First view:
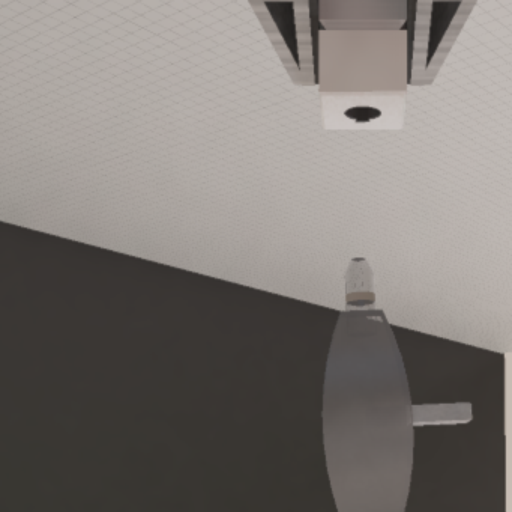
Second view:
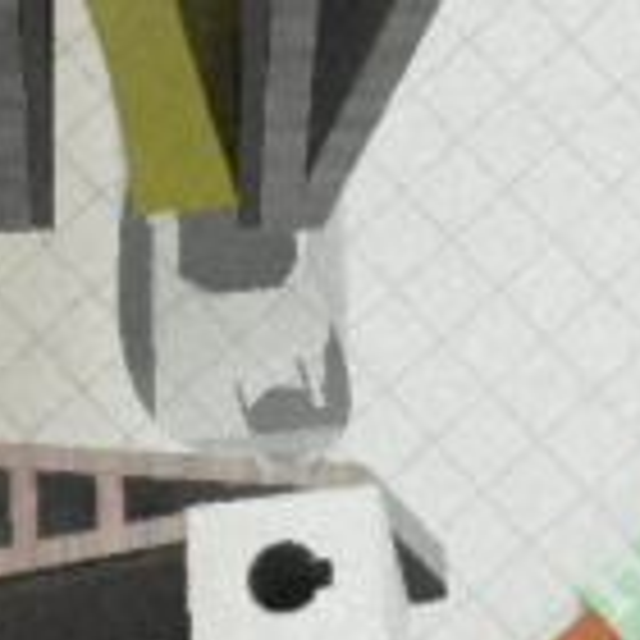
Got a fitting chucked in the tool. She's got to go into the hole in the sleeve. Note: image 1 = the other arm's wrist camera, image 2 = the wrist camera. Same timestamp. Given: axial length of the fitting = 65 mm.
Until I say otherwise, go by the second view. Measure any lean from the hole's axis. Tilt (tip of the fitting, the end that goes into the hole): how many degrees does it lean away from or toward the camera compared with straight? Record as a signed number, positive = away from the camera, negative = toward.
-3°
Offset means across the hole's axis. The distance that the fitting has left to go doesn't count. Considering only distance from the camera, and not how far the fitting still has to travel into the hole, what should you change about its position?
Move it farther from the camera
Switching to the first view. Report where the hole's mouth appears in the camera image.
[362, 113]
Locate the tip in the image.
[358, 259]
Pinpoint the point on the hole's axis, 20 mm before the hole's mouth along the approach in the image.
[362, 254]
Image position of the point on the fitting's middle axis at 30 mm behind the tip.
[368, 469]
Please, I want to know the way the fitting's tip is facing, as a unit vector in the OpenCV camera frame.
[-0.05, -1.00, 0.05]
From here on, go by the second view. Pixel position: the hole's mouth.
[284, 577]
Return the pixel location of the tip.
[295, 465]
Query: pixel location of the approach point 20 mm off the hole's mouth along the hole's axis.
[240, 461]
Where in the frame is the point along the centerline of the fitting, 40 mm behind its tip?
[187, 101]
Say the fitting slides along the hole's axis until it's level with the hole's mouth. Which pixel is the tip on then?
[334, 581]
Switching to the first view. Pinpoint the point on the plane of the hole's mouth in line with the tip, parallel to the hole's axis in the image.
[358, 122]
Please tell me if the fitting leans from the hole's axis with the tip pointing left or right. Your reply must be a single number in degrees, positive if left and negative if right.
+3
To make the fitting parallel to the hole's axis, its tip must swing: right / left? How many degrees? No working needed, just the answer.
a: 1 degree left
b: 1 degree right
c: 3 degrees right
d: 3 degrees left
c
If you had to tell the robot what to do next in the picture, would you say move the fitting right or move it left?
I'd say move it right.
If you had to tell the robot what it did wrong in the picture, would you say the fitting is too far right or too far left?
I'd say it's too far left.
